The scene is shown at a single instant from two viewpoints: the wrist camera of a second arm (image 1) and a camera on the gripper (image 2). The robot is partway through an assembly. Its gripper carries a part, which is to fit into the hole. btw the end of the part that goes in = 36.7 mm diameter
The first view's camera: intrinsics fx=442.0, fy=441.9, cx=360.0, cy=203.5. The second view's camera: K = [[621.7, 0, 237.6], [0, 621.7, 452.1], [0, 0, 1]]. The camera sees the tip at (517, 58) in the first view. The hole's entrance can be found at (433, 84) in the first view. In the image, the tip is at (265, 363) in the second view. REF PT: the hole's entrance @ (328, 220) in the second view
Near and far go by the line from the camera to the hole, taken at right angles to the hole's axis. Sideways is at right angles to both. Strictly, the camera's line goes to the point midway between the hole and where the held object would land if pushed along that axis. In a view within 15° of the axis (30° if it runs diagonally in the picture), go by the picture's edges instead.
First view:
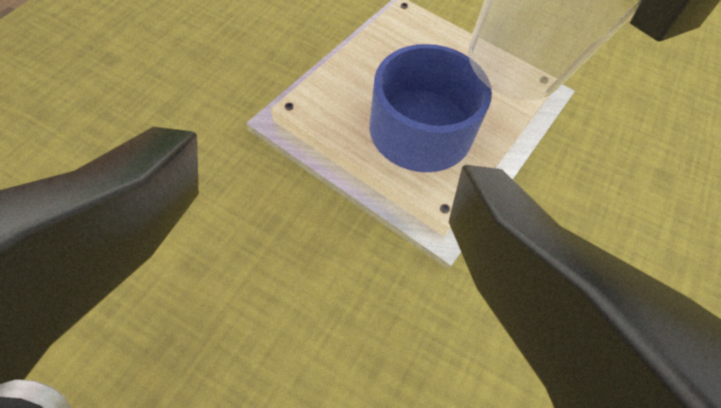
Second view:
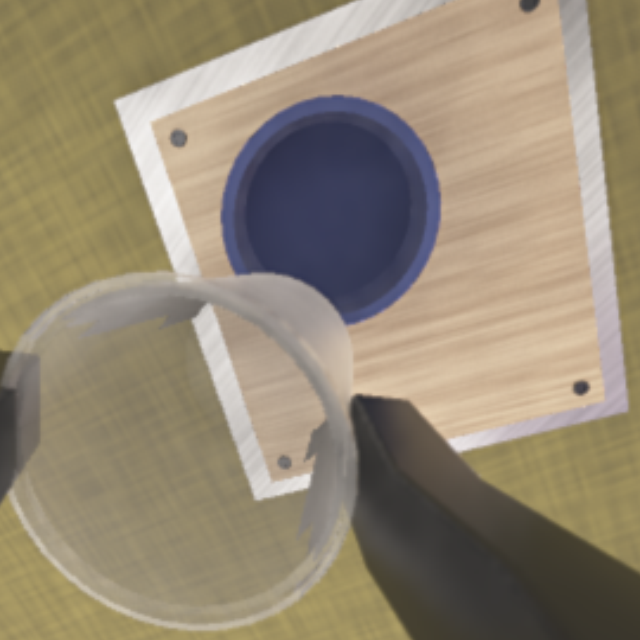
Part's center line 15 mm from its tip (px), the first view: (536, 28)
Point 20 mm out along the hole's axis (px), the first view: (444, 41)
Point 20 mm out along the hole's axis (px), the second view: (330, 226)
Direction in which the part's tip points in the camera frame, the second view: [0.25, -0.35, 0.90]
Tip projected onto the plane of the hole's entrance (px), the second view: (268, 353)
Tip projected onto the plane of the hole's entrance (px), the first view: (509, 75)
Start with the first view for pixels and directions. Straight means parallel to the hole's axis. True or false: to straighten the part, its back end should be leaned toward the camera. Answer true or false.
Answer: false
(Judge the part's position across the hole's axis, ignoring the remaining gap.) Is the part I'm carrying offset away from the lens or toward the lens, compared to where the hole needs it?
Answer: It's offset away from the lens.
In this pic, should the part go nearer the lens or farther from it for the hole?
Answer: Nearer
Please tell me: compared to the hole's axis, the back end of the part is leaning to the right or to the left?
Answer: Right
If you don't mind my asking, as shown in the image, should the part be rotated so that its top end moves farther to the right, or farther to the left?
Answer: Its top end should move 5° farther to the left.
